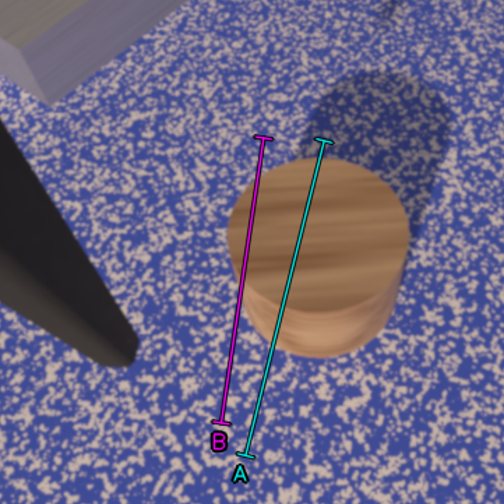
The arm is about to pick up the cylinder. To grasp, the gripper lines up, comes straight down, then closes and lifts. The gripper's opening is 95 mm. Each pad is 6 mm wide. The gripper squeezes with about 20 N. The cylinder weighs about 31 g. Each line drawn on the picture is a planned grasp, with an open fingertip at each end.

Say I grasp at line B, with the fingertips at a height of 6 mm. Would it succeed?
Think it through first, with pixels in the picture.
Open fingertips: (221, 422) and (263, 138)
Way in: clear.
The fingers overlap it by 24 mm from their tips.
They only catch its edge, so the first finger pushes it aside.
Answer: No.
